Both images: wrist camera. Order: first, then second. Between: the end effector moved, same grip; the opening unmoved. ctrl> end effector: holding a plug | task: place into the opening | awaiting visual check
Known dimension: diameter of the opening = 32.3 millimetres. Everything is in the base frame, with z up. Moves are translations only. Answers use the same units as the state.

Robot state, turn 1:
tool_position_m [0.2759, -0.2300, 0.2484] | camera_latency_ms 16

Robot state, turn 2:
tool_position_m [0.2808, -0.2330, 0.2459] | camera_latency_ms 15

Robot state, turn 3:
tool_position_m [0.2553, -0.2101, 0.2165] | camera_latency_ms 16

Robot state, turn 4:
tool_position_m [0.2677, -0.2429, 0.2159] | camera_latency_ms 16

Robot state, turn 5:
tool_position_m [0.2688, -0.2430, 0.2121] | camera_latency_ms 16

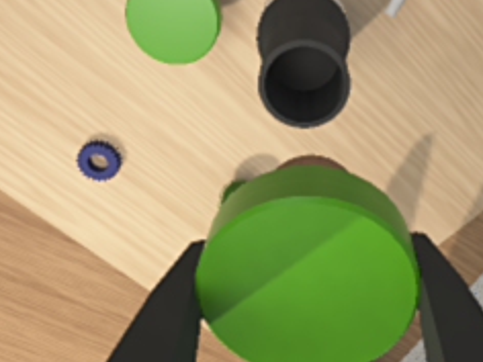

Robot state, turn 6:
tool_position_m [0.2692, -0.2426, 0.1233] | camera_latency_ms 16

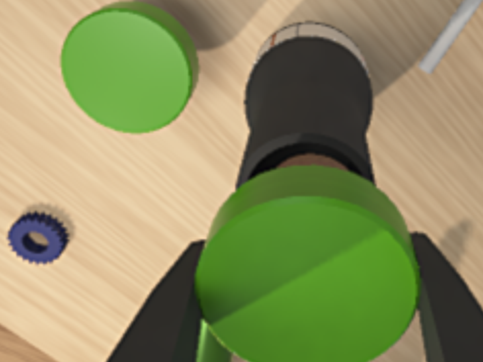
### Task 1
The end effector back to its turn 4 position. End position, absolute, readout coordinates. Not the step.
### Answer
[0.2677, -0.2429, 0.2159]
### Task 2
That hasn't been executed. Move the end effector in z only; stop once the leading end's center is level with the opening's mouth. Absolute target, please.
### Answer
[0.2692, -0.2426, 0.1230]
